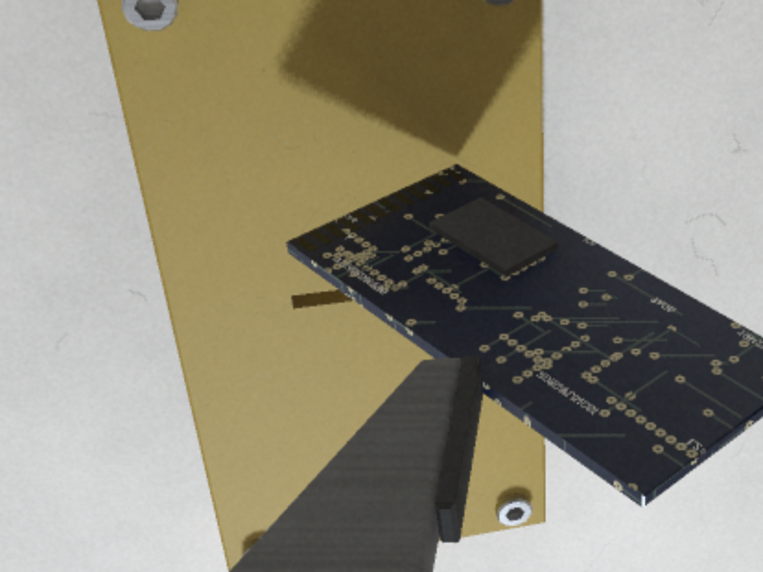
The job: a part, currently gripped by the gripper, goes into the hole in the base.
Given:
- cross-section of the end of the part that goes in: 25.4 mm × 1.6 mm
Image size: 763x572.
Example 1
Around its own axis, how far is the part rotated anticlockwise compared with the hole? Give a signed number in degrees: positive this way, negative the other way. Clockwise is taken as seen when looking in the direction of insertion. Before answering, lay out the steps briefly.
Across its leading end, its midline runs from (286, 246) to (456, 168)
Matched to the hole, that would run from (285, 243) to (456, 171)
So it's rolled about 2° anticlockwise
Answer: +2

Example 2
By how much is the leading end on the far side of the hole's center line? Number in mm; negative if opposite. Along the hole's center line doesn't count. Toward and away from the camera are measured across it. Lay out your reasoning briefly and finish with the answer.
Leading end at (375, 205), hole at (389, 289)
Gap along the axis ≈ 7.6 mm
Pushed straight in, it lands at (368, 175)
Its miss has a component of 116.1 px nearer to the camera
Scale that way ≈ 6.43 px/mm
Offset = 116.1 / 6.43 = 18.1 mm
Answer: -18.1

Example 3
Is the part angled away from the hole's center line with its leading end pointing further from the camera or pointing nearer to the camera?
nearer

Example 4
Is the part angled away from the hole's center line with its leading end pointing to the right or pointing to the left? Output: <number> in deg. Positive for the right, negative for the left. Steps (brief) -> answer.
Leading end at (375, 205)
50 mm back along its center line: (673, 394)
If it were straight, that would be at (437, 483)
The difference has a component of 255.8 px to the right
At about 10.44 px/mm, that's 255.8 / 10.44 = 24.5 mm
Its tail end leans asin(24.5 / 50) = 29° that way, so its leading end points to the left
Answer: -29
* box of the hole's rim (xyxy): [291, 271, 483, 308]
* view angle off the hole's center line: 35°
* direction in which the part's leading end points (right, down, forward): [-0.72, -0.42, 0.55]
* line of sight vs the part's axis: 44°
